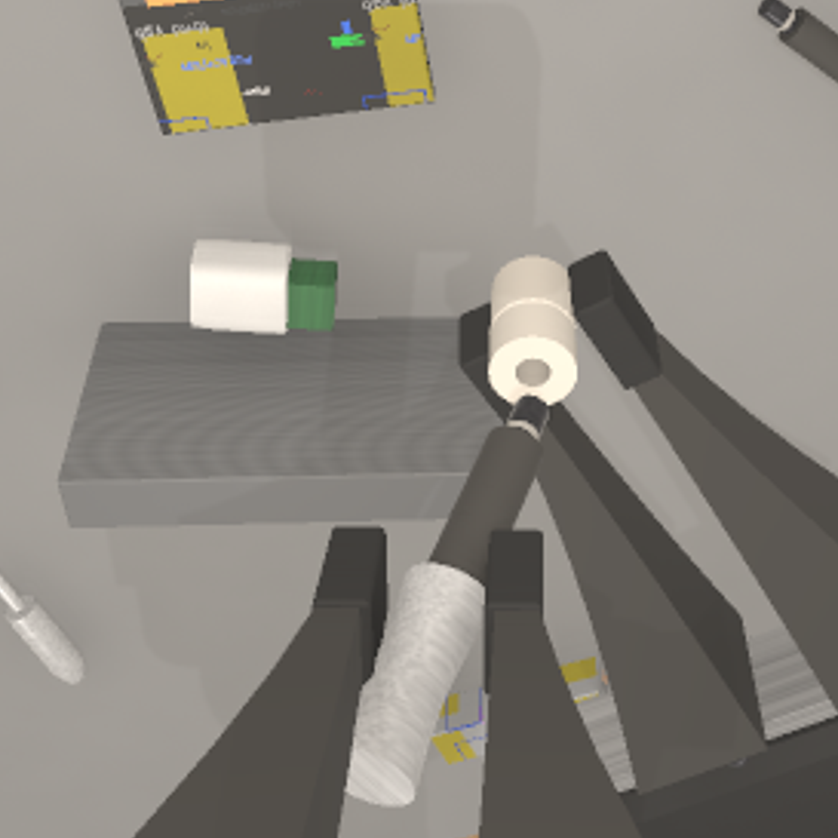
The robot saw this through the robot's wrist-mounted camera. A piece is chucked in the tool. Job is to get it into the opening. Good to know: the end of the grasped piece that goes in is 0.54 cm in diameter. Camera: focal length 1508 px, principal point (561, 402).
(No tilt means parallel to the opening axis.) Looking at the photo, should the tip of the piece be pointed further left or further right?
It should be pointed further left.
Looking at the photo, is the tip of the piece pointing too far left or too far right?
It's pointing too far right.
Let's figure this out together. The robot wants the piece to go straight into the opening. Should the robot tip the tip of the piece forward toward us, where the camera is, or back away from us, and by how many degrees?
Back away from us, 9.2 degrees.
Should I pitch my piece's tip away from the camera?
Yes.
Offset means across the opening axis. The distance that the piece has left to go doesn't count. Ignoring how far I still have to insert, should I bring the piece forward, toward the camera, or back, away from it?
I should bring it back.
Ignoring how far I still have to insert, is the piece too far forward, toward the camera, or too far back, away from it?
It's too far forward.
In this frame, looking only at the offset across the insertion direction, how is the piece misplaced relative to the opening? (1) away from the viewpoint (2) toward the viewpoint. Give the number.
2
